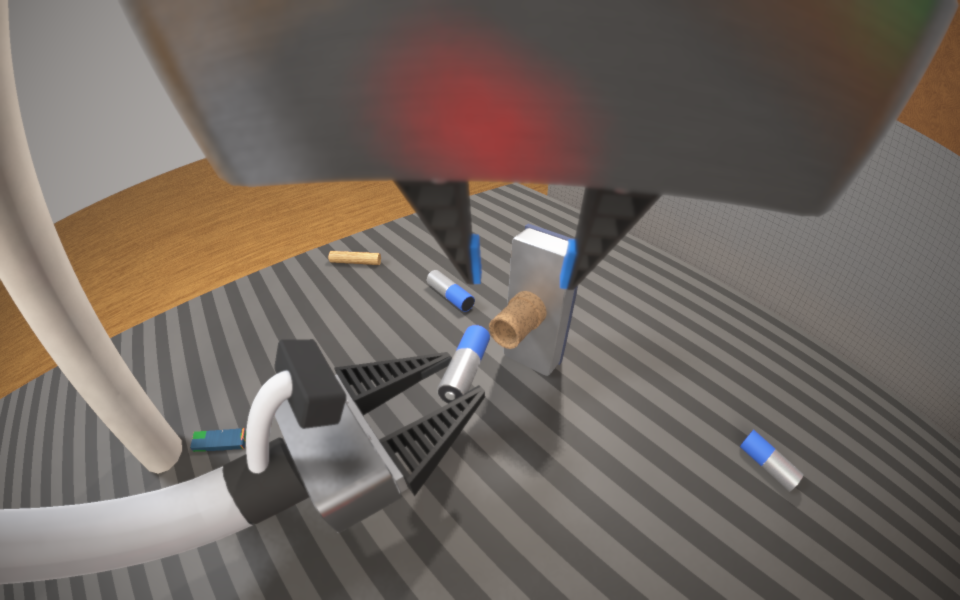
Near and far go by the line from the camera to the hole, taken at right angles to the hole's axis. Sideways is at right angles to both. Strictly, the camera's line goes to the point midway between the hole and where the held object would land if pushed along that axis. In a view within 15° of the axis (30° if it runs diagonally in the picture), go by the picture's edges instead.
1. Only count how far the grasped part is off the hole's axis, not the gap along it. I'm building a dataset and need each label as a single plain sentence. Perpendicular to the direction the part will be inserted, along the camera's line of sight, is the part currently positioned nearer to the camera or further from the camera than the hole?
It is positioned further from the camera.
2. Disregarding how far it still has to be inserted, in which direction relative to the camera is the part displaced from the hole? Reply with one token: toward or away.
away
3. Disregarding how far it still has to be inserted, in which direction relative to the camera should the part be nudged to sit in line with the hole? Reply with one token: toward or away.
toward
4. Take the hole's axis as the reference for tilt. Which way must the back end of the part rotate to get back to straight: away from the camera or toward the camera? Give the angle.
Away from the camera, 13°
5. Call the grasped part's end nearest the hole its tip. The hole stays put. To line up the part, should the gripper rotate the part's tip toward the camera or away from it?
Rotate the tip 13° toward the camera.
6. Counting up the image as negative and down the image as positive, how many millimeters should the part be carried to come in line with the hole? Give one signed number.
+13.7 mm
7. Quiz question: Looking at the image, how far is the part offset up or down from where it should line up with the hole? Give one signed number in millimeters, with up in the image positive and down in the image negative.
+13.7 mm
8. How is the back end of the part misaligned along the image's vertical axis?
Tilted down
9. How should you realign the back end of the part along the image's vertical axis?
Tilt it up
